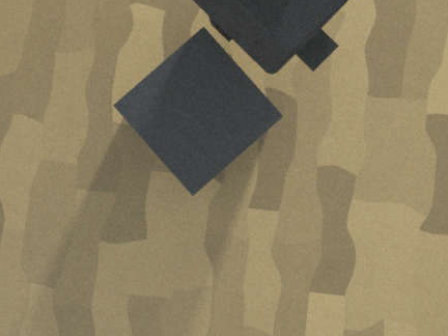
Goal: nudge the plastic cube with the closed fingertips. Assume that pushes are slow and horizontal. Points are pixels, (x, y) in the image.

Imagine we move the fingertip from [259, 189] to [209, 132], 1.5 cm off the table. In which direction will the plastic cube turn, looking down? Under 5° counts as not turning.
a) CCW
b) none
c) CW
b
